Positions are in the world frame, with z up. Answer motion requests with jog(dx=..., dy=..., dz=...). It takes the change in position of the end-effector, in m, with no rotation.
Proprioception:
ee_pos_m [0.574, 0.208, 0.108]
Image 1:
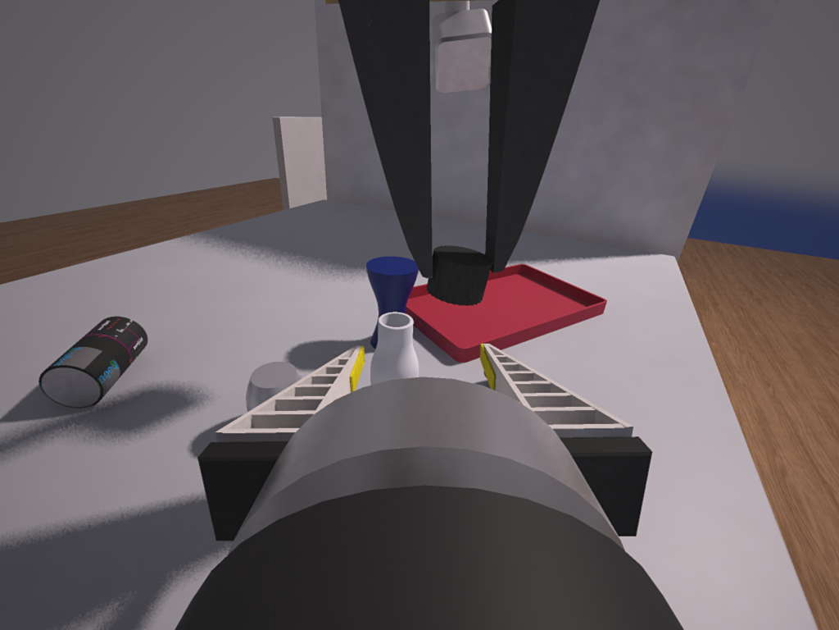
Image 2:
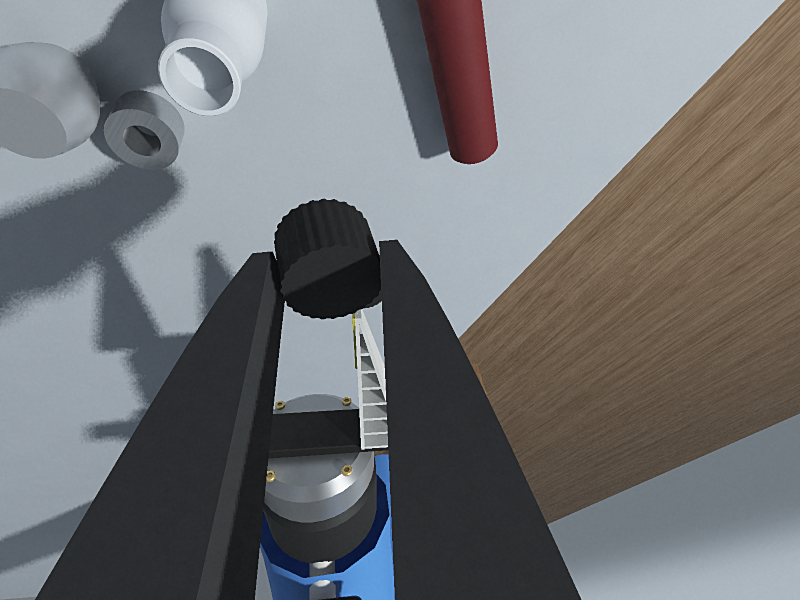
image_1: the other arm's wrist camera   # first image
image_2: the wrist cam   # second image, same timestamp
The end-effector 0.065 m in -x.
jog(dx=-0.065, dy=0.000, dz=0.000)
